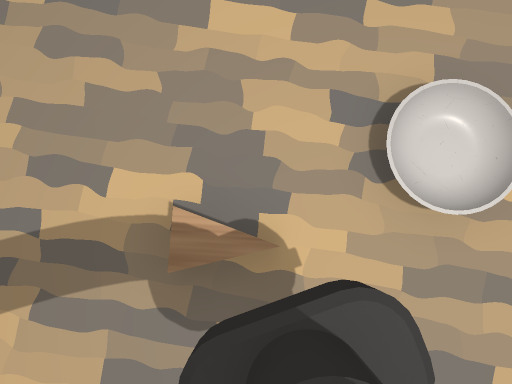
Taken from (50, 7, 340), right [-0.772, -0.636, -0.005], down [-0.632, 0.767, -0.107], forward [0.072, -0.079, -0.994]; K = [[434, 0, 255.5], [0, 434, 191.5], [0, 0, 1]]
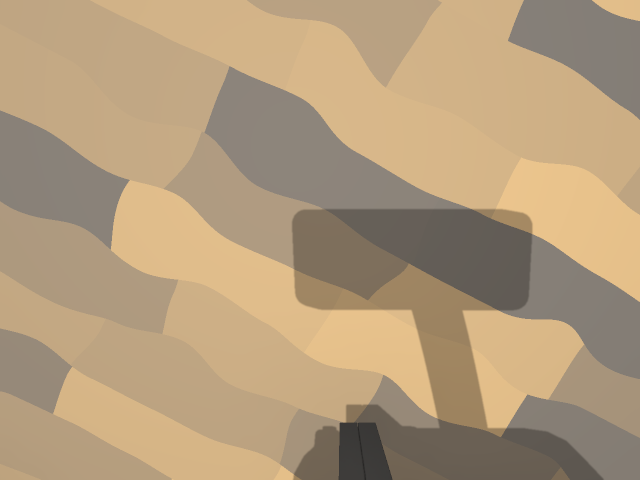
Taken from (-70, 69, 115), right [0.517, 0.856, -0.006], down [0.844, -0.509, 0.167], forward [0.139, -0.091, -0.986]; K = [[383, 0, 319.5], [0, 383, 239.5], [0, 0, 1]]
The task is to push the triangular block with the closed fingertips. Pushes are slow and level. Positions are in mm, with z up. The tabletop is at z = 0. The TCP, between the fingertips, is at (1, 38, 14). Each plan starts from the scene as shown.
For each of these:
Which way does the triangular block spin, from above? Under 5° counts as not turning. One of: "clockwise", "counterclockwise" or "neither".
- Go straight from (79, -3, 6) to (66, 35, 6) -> clockwise
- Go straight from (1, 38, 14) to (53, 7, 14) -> counterclockwise
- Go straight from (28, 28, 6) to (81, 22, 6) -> counterclockwise
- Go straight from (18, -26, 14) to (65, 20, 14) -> clockwise
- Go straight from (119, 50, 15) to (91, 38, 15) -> neither
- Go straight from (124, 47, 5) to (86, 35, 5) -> neither
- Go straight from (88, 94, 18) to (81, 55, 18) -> neither
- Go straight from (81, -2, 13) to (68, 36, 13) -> clockwise
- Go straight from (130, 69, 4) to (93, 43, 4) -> neither
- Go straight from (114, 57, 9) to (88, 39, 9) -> neither
